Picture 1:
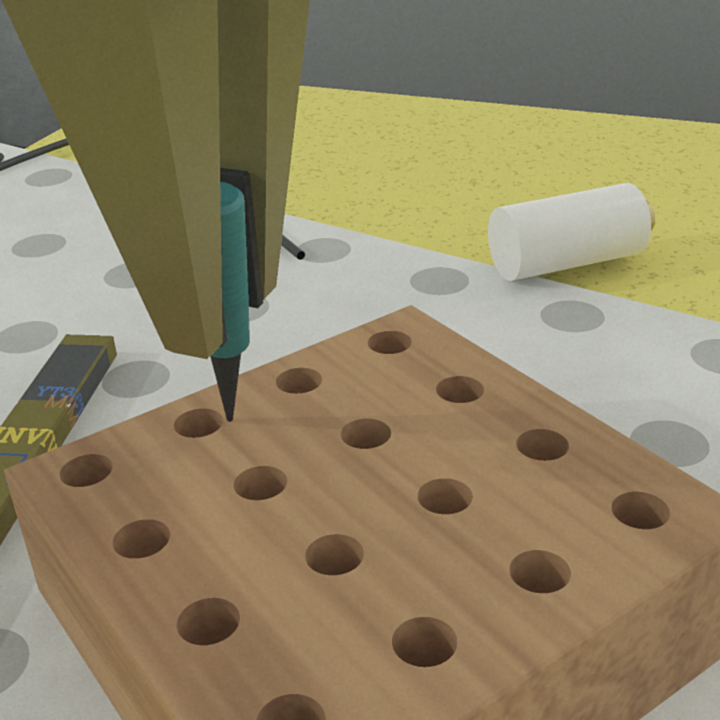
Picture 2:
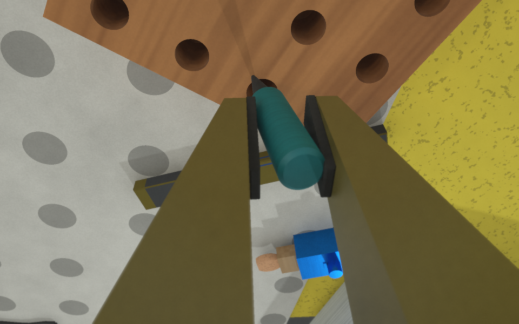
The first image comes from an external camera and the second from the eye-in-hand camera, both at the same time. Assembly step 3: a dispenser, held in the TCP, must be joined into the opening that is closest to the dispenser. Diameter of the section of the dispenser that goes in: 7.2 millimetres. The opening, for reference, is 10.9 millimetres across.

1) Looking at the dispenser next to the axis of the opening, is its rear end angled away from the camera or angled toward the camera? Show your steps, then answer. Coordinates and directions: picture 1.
If it were straight, the dispenser would be seen about 55° from end-on
It's seen about 43° from end-on
Its rear end leans 55 - 43 = 12° toward the camera, so its leading end points away from the camera
Final answer: toward
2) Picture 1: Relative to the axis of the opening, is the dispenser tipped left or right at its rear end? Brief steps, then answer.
Leading end at (229, 419)
20 mm back along its center line: (225, 352)
If it were straight, that would be at (219, 341)
The difference has a component of 4.3 px right
At about 4.87 px/mm, that's 4.3 / 4.87 = 0.9 mm
Its rear end leans asin(0.9 / 20) = 3° that way, so its leading end points left
Final answer: right
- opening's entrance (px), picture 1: (198, 422)
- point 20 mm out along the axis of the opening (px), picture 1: (186, 345)
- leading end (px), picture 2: (253, 77)
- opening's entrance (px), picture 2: (262, 93)
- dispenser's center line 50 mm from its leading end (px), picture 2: (291, 150)
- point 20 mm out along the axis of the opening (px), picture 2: (265, 126)
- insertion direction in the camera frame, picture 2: [-0.04, -0.64, 0.77]
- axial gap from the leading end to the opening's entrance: 0.3 mm
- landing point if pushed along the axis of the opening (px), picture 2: (253, 76)
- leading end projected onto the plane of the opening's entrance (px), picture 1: (230, 420)
